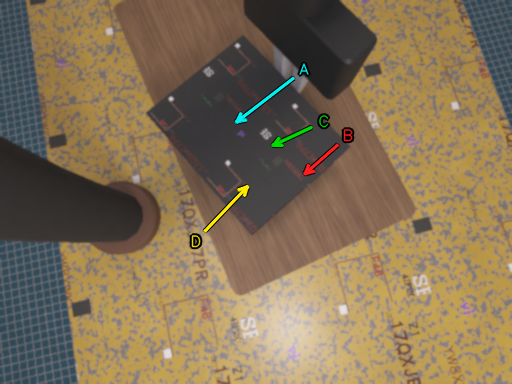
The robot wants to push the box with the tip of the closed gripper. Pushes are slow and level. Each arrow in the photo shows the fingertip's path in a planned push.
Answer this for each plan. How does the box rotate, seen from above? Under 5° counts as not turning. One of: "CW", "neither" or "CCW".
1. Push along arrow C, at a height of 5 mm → neither
